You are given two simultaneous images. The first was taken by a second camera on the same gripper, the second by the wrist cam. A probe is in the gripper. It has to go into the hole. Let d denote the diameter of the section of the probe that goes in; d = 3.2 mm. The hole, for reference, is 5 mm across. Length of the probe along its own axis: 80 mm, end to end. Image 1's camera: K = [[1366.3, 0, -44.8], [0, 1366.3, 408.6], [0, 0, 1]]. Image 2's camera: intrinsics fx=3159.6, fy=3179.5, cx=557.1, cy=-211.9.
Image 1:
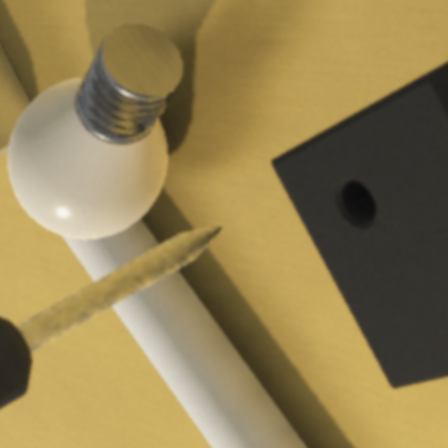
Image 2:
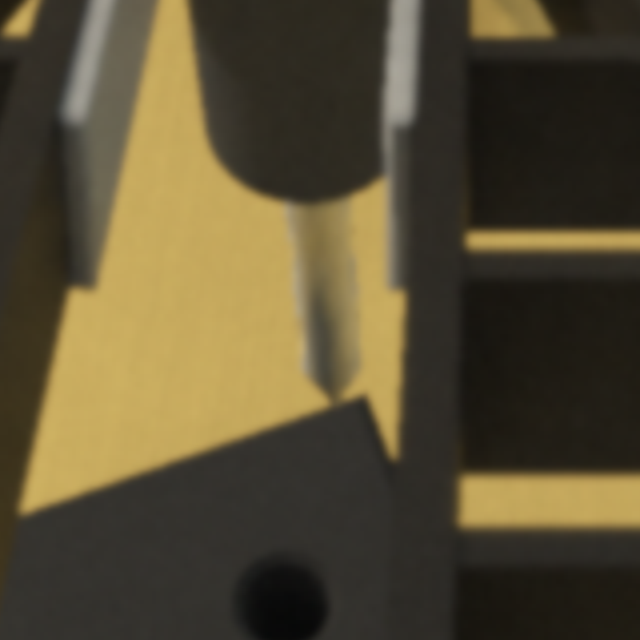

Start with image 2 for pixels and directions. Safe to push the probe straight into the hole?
Not yet. Shift the probe 3.9 mm left and 4.8 mm toward the camera. Then push it straight in.
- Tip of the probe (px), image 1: (220, 227)
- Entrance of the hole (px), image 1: (355, 203)
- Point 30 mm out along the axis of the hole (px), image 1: (142, 328)
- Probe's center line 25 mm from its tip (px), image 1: (35, 332)
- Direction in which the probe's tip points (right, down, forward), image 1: [0.82, -0.47, 0.34]
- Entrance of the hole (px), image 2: (285, 601)
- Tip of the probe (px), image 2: (335, 402)
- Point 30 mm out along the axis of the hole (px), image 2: (253, 351)
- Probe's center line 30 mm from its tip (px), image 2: (309, 105)
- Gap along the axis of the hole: 13.9 mm
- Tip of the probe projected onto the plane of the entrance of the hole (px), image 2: (345, 513)
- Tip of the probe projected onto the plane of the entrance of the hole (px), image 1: (314, 174)
